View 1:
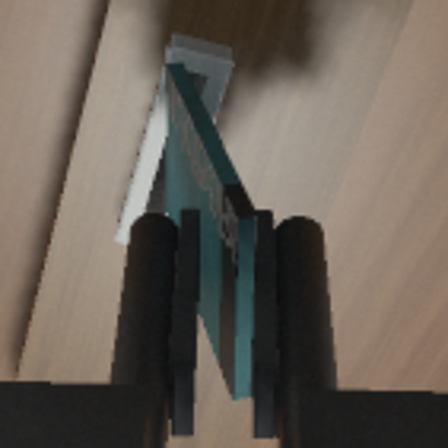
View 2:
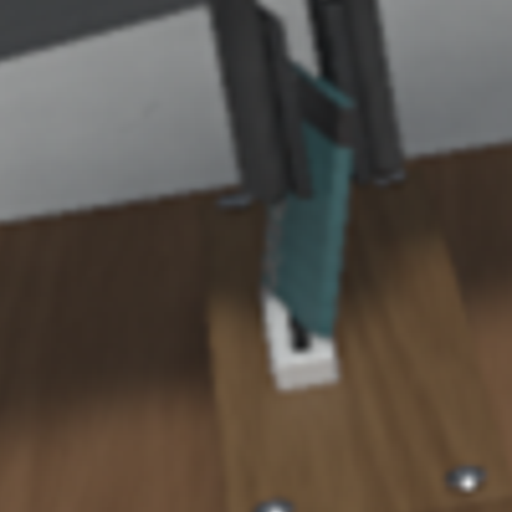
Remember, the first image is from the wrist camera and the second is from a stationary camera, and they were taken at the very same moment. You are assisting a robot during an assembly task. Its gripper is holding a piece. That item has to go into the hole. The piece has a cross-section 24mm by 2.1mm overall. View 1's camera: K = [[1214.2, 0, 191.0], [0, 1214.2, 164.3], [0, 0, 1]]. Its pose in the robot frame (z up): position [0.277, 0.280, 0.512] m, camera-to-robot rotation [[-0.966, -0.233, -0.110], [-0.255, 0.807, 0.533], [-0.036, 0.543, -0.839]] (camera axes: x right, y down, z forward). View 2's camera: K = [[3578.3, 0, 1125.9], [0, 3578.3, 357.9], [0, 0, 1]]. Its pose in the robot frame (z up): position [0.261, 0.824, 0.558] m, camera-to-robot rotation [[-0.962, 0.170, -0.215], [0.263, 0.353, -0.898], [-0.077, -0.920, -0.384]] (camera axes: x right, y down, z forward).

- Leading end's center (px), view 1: (174, 148)
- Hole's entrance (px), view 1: (171, 157)
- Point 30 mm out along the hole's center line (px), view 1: (156, 314)
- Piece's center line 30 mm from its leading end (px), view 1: (239, 301)
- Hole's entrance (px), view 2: (297, 320)
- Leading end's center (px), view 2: (296, 313)
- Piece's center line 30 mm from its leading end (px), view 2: (318, 97)
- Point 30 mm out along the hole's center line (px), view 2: (259, 109)
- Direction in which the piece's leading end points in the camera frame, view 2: [-0.16, 0.95, 0.26]
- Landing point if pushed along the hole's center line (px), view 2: (296, 316)
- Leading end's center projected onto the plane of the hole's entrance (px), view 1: (174, 146)
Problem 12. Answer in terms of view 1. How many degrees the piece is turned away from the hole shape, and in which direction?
15° counterclockwise
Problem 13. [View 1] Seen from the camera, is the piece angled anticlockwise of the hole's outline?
Yes
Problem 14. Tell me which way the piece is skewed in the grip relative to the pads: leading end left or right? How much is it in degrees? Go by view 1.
Left, 15°
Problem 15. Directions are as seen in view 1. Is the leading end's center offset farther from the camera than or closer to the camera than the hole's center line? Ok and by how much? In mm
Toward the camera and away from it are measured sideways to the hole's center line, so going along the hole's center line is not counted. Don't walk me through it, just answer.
Closer, 1.6 mm
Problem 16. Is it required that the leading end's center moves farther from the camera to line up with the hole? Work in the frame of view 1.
Yes
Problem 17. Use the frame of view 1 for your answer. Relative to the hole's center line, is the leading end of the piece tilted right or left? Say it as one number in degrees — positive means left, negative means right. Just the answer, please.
15
